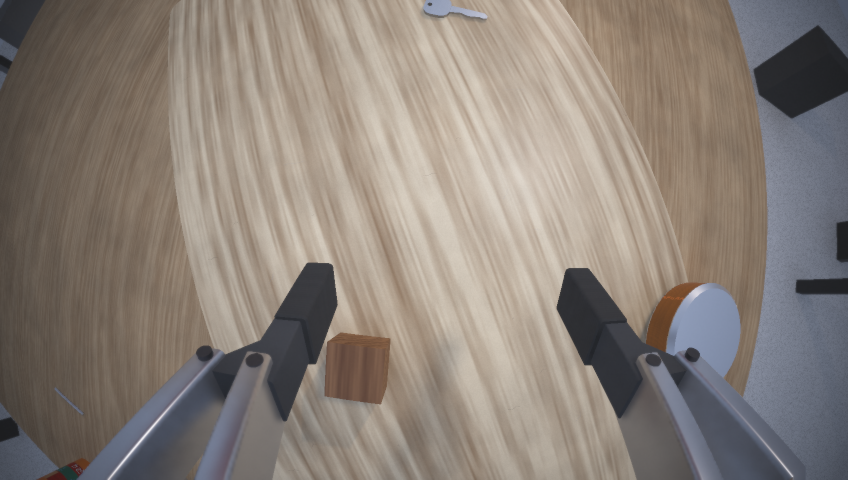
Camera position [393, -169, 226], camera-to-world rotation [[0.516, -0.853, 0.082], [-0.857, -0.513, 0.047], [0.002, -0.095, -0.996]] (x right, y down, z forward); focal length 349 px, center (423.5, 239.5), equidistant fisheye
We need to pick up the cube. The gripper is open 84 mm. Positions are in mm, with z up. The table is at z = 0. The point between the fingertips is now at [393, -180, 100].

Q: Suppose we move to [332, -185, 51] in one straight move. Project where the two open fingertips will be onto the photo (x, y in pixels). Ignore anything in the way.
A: [311, 383] and [470, 391]

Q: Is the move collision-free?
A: Yes
